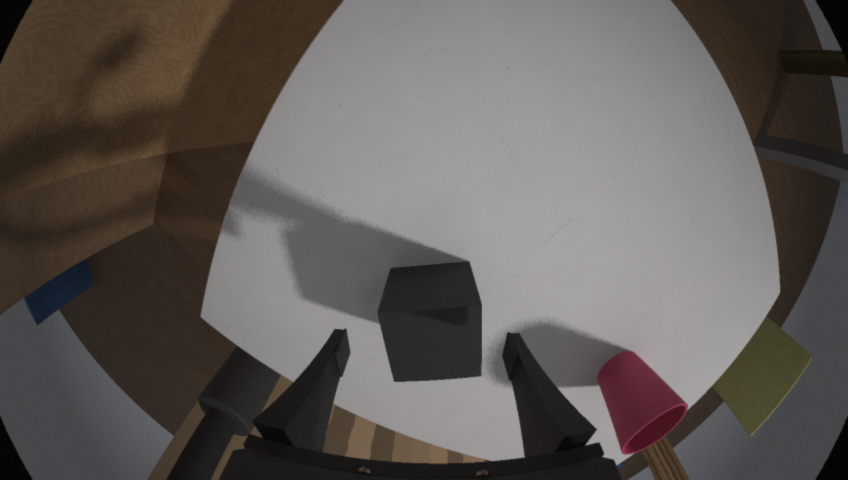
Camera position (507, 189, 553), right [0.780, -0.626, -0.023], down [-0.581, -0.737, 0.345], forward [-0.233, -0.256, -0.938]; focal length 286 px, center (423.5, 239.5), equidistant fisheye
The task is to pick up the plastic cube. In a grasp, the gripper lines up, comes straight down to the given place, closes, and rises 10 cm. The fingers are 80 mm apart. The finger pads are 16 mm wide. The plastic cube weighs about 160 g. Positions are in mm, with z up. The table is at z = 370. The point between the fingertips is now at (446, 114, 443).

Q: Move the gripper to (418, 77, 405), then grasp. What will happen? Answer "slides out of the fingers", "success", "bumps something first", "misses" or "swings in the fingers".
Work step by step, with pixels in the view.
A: Open fingertips: (372, 356) and (485, 358)
Their height above the table: 35 mm
Way in: clear.
The fingers overlap it by 21 mm from their tips.
Width at the pads: 56 mm
Once gripped, the pads press on it head-on.
Weight: about 160 g
Center of mass: (433, 320), 27 mm horizontally from the middle of where it's gripped
The pads can hold that.
Answer: success

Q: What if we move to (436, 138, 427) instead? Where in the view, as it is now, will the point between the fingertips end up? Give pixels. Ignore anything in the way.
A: (384, 305)

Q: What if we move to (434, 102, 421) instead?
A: (423, 342)

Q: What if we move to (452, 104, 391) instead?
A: (444, 298)

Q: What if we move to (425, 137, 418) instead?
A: (373, 308)

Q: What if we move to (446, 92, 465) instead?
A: (454, 399)

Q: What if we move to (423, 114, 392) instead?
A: (402, 310)

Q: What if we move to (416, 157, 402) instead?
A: (346, 280)

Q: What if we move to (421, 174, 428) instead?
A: (317, 274)
